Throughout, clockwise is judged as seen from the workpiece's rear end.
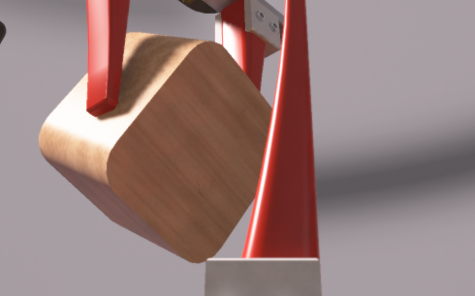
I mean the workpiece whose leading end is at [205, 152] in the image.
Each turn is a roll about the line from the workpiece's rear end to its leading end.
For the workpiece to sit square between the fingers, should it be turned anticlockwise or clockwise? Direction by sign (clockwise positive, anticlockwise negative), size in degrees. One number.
15
